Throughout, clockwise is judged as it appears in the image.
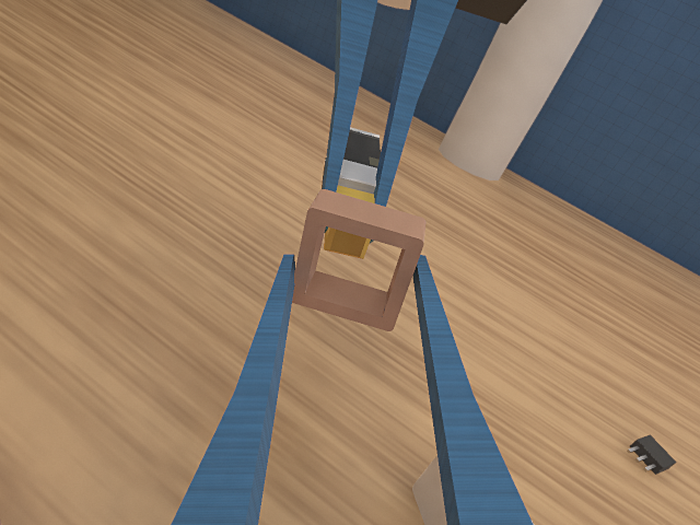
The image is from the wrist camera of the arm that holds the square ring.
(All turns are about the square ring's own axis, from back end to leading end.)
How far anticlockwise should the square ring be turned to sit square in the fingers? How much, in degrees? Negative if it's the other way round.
13

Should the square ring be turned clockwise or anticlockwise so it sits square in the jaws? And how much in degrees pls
Anticlockwise, 13 degrees
